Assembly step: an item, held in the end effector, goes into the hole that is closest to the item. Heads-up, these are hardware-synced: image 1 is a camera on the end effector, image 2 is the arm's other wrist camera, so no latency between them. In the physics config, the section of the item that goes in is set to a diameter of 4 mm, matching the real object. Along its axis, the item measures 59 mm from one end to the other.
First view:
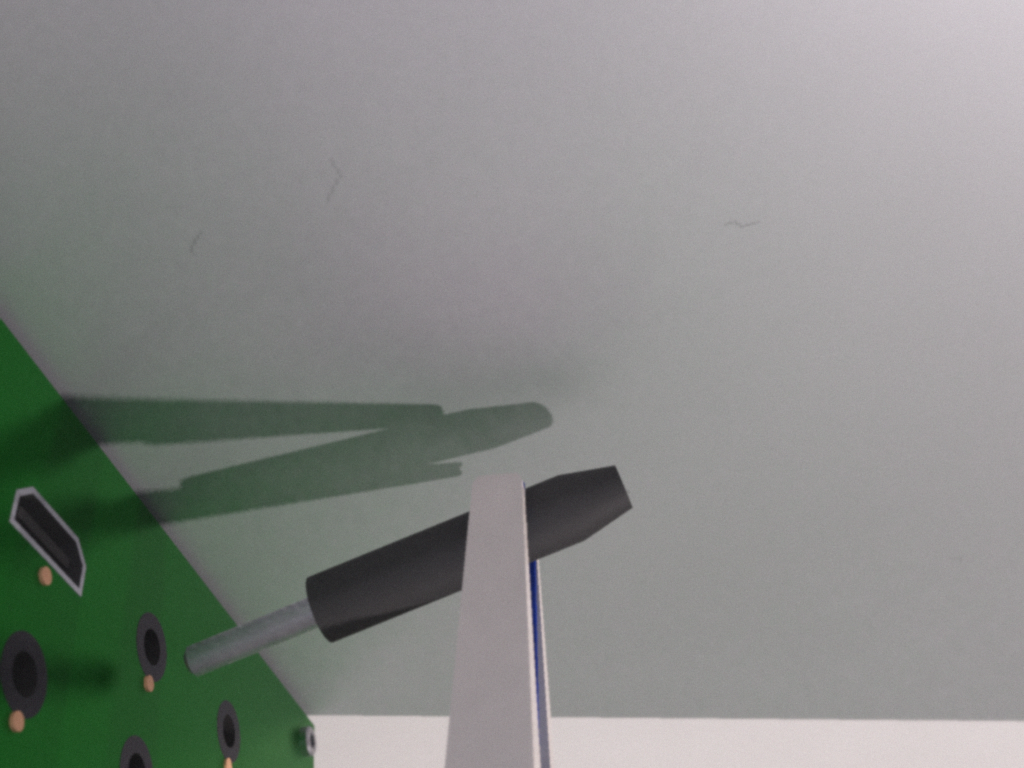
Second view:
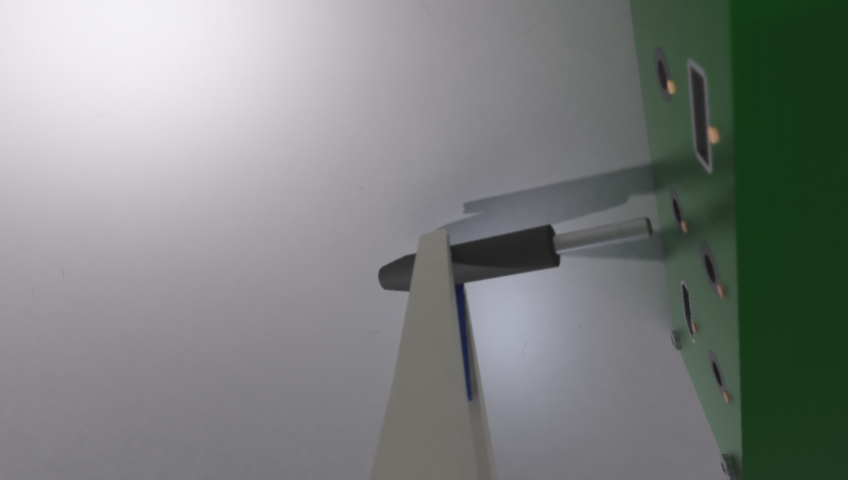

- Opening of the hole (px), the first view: (151, 646)
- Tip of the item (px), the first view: (189, 662)
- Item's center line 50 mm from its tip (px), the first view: (557, 513)
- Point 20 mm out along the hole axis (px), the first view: (302, 618)
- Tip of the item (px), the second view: (651, 226)
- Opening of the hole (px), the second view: (677, 210)
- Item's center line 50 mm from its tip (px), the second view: (416, 272)
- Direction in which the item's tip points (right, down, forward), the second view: [0.86, -0.20, -0.47]
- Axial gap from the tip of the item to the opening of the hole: 5.2 mm
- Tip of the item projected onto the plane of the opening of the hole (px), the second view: (682, 219)
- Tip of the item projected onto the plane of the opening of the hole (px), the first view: (149, 670)

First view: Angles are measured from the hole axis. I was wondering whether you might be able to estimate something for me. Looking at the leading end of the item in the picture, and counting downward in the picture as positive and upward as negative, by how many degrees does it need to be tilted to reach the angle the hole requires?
-11.0°

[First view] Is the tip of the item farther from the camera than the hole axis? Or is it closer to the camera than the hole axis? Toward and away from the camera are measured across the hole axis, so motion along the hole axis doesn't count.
Closer

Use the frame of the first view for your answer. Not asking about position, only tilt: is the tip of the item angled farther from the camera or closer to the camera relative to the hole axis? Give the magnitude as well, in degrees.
Closer, 0.6°

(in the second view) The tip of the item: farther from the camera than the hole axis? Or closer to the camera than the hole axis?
Closer

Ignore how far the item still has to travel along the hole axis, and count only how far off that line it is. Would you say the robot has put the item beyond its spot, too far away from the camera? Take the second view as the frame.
No
